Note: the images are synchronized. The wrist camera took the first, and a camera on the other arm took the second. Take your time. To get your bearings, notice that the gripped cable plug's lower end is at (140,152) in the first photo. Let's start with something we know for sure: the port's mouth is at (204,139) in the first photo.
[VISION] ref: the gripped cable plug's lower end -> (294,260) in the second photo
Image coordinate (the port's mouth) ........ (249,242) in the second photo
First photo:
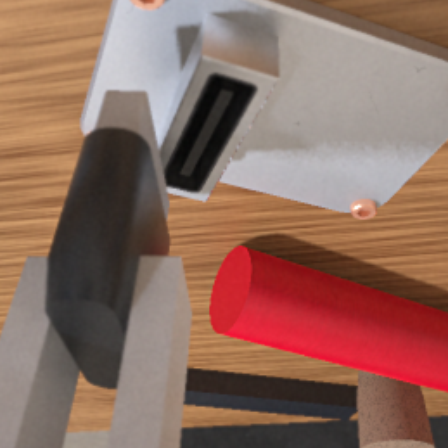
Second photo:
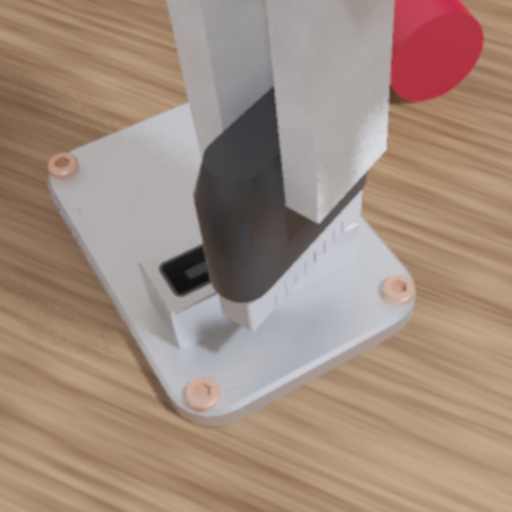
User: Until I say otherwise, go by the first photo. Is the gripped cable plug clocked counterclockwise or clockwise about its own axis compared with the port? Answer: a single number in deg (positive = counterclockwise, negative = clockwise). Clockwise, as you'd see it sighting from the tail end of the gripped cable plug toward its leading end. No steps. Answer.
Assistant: 22
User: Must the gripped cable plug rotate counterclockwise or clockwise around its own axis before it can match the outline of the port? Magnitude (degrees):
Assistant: clockwise, 22 deg
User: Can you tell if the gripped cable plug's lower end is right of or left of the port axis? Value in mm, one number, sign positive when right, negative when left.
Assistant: -11.8
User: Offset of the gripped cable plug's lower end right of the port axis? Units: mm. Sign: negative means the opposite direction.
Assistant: -11.8
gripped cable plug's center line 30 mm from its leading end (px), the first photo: (109,302)
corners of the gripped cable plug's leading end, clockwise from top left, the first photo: (103,89), (147,89), (170,204), (135,203)
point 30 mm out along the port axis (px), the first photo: (188,280)
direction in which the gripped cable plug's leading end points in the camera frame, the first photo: [0.01, -0.70, 0.72]
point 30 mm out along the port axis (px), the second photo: (235,130)
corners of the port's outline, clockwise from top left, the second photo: (160,266), (314,193), (335,219), (178,295)
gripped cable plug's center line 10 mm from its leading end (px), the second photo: (292,226)
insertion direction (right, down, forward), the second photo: [0.00, 0.55, 0.84]
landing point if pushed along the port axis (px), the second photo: (295,273)
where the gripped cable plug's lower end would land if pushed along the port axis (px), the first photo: (144,136)
